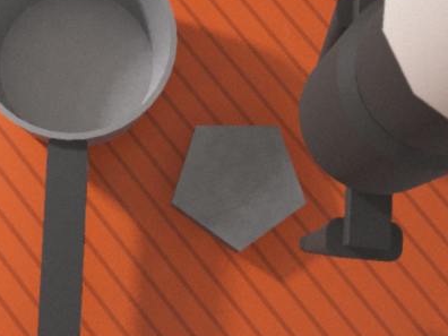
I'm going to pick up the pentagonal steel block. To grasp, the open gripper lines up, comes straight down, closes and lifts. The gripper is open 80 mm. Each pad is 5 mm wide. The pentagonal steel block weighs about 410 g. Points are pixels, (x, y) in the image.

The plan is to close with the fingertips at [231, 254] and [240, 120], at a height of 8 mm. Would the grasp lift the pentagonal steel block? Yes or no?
Yes
